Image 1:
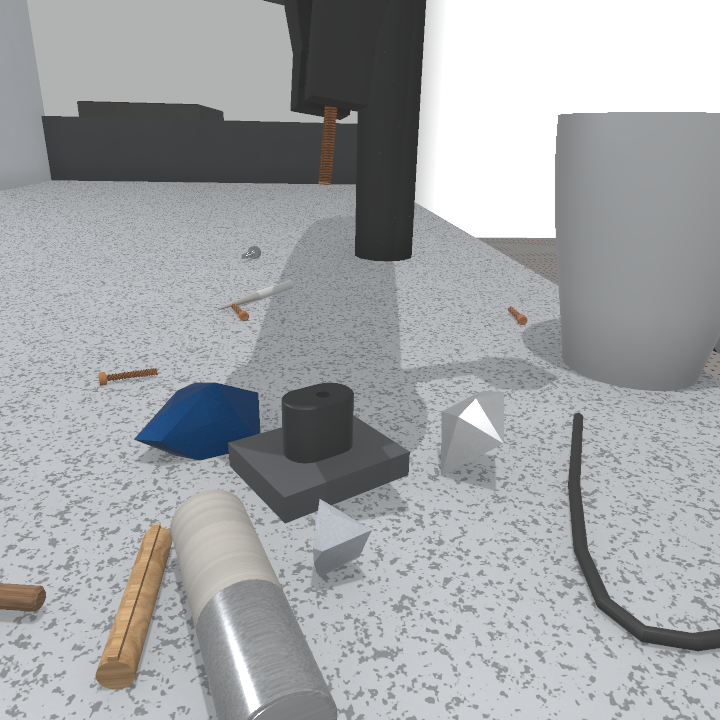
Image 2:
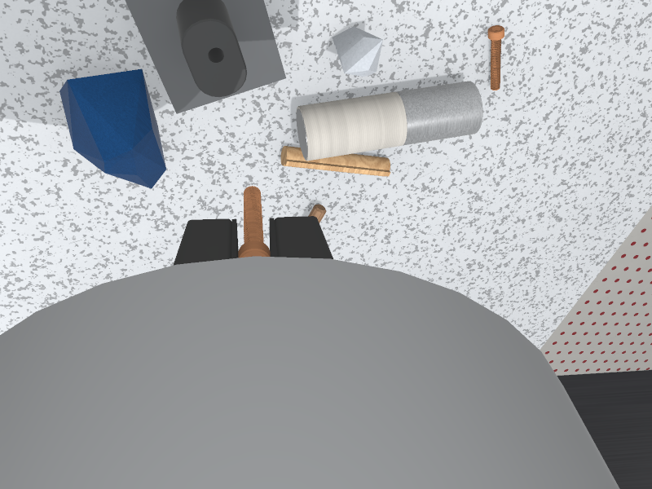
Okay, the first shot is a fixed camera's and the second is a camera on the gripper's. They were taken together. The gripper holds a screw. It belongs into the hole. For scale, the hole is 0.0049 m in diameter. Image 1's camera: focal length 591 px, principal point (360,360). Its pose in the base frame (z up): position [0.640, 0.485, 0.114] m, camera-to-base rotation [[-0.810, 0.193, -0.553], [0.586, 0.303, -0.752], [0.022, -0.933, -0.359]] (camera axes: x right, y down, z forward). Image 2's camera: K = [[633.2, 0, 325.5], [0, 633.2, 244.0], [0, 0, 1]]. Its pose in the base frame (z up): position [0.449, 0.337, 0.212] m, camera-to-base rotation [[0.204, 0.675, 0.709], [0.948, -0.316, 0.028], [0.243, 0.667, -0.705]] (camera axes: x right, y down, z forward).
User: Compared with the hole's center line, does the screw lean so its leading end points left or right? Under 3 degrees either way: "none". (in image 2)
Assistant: right
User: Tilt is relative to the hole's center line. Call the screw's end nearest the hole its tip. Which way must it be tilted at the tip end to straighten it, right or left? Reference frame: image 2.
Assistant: left
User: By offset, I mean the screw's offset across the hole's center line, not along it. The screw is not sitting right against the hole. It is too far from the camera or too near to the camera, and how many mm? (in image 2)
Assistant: Too near to the camera, by 0.7 mm.
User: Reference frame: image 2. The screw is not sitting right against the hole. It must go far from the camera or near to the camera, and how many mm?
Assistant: Far from the camera, by 0.7 mm.
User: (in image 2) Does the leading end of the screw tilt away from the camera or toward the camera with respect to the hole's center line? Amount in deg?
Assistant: away, 9 degrees
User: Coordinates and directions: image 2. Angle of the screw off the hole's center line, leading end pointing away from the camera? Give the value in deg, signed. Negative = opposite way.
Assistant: 9
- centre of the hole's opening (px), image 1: (323,394)
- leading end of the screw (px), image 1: (324,184)
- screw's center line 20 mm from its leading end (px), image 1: (330,114)
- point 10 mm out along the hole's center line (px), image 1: (323,367)
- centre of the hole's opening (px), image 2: (216,55)
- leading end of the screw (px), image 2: (252,193)
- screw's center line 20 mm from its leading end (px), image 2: (253,244)
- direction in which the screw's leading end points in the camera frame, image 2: [-0.11, -0.58, 0.81]
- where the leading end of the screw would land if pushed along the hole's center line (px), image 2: (215,53)
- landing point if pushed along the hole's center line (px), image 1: (324,393)
